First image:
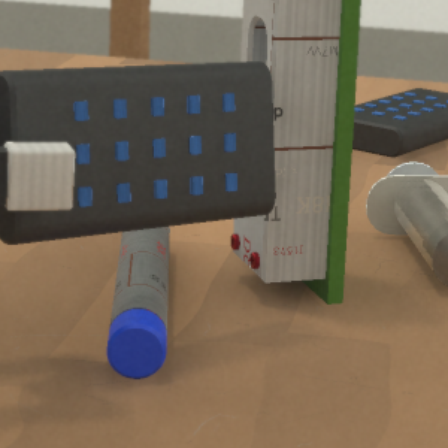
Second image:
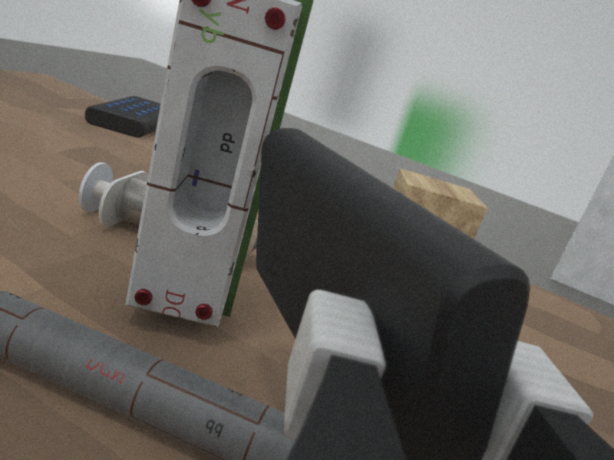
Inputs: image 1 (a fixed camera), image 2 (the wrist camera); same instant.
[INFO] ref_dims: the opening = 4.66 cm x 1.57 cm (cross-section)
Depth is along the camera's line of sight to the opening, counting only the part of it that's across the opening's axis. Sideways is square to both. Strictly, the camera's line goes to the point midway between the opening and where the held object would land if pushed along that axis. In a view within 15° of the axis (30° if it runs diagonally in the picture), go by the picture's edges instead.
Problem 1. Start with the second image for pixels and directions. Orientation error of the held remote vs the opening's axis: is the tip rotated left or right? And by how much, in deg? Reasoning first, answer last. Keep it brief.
Tip at (281, 206)
50 mm back along its center line: (355, 292)
If it were straight, that would be at (270, 289)
The difference has a component of 80.9 px right
At about 5.11 px/mm, that's 80.9 / 5.11 = 15.8 mm
Its tail end leans asin(15.8 / 50) = 18° that way, so its tip points left
=> 18 degrees left
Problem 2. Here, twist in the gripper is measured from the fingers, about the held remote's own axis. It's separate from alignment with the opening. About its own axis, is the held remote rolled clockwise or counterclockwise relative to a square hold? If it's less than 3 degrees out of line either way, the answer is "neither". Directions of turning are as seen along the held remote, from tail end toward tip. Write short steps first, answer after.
Across its tip, its midline runs from (261, 207) to (299, 205)
Square in the fingers, that would run from (262, 203) to (299, 209)
So it's rolled about 12° counterclockwise
=> counterclockwise
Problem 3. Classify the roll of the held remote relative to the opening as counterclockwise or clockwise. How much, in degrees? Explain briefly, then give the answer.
Across its tip, its midline runs from (261, 207) to (299, 205)
Matched to the opening, that would run from (262, 203) to (299, 209)
So it's rolled about 11° counterclockwise
=> 11 degrees counterclockwise
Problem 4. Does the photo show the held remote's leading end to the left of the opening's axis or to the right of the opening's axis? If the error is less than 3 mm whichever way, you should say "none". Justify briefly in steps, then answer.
Tip at (281, 206), opening at (210, 156)
Gap along the axis ≈ 5.4 mm
Pushed straight in, it lands at (281, 200)
Its miss has a component of 83.1 px right
Scale that way ≈ 3.52 px/mm
Offset = 83.1 / 3.52 = 23.6 mm
=> right
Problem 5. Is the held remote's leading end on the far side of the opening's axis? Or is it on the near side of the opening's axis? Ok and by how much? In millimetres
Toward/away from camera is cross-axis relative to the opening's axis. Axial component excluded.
4.1 mm to the far side
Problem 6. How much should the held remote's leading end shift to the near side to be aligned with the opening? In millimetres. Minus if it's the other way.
4.1
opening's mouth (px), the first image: (255, 96)
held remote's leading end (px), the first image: (261, 138)
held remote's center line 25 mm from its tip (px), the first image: (192, 143)
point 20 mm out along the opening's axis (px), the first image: (192, 98)
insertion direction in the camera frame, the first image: [0.94, -0.04, 0.34]
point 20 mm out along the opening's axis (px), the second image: (195, 173)
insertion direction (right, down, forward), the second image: [-0.01, -0.36, 0.93]
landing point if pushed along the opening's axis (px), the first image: (279, 137)
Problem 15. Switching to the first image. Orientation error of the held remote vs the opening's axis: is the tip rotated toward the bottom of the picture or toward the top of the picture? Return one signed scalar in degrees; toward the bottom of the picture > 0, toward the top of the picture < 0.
-2
